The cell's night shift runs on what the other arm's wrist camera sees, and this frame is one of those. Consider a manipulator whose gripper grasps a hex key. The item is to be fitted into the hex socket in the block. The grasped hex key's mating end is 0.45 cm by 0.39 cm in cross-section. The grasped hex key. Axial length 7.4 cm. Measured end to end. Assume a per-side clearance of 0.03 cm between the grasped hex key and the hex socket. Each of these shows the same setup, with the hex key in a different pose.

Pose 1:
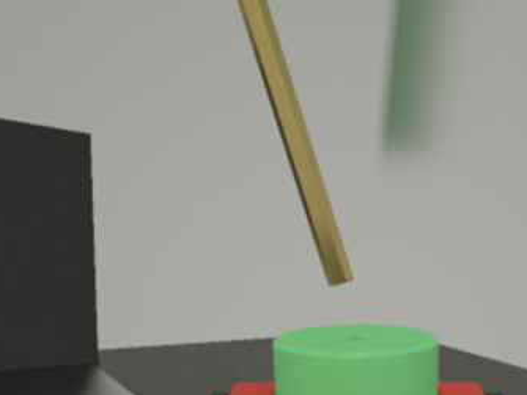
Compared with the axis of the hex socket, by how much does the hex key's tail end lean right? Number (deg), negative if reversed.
-17
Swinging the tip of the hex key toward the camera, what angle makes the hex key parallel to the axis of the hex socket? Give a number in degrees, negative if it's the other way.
-6
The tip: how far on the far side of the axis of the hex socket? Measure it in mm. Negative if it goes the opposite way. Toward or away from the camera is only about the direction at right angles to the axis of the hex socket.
2.3

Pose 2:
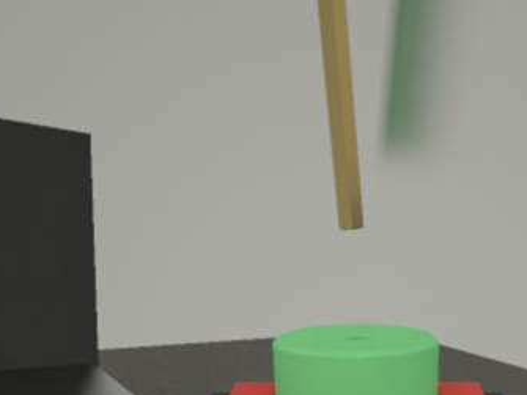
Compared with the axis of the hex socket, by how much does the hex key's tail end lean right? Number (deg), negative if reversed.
-4
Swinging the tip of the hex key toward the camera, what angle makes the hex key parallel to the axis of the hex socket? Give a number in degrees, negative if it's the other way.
7
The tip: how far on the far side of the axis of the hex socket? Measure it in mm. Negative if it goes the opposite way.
0.4
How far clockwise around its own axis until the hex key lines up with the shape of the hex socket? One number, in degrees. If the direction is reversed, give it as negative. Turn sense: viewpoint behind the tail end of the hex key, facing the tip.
0

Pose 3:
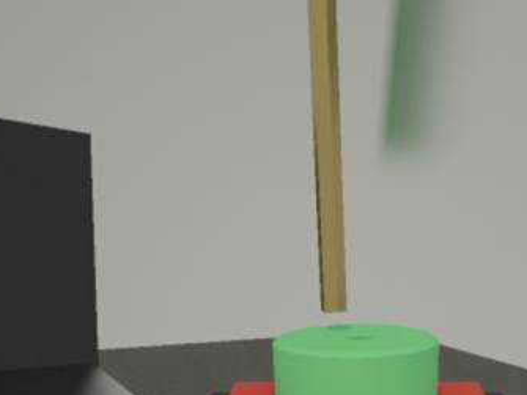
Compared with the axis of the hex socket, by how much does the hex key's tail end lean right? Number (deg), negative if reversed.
-1
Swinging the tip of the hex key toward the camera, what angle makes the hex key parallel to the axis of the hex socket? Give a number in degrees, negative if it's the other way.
-3
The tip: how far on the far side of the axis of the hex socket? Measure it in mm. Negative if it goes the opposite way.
1.2

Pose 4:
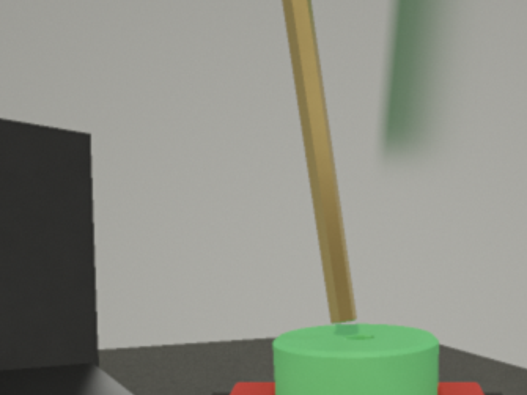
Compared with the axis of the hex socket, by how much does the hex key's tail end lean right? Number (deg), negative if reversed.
-7
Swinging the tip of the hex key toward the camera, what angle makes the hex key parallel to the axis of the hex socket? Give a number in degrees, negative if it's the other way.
-6
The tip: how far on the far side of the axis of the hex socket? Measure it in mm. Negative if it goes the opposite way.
-1.1
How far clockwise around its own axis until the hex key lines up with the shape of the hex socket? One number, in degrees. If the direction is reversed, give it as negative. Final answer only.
-20

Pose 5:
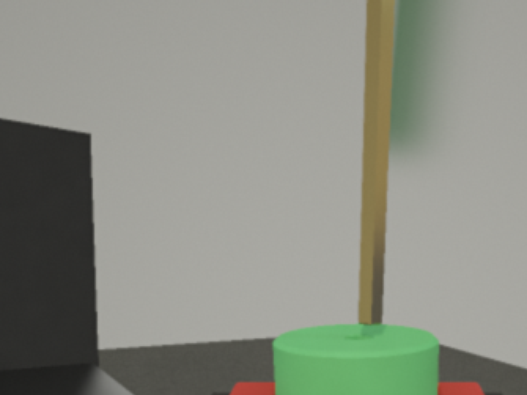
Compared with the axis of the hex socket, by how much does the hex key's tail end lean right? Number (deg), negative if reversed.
2
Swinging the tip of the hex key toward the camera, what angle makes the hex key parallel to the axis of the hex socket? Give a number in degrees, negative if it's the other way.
1
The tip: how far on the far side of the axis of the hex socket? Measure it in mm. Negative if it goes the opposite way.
-0.9
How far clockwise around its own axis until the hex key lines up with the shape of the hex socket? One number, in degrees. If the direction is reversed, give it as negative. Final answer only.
-2

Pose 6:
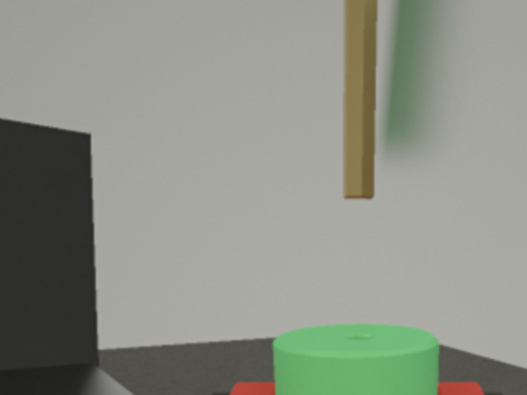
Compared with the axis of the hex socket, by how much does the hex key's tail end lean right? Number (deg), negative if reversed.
1
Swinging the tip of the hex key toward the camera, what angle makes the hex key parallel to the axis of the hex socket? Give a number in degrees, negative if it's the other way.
0
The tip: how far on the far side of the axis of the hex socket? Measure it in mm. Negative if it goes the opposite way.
-11.6
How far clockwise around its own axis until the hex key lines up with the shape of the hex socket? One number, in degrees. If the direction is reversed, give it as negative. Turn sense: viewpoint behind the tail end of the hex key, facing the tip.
6

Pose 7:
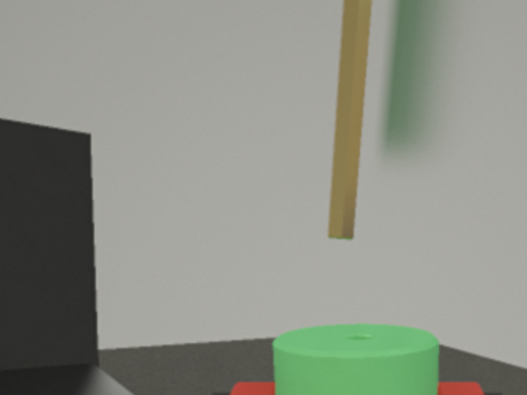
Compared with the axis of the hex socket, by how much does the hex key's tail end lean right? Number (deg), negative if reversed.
5
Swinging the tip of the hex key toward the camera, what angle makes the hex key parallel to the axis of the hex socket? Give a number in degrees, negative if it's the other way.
-1
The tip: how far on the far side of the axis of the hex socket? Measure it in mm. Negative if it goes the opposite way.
-2.8
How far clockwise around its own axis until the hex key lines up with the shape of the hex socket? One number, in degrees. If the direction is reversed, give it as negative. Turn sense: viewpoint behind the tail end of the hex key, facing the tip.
3
